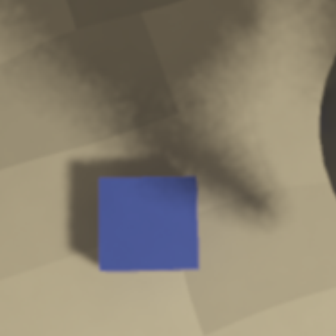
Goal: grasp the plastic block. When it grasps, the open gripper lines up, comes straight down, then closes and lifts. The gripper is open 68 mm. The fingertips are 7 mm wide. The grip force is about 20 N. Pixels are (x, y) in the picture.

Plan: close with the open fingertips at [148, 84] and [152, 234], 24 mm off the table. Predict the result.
A finger hits the plastic block on the way in.
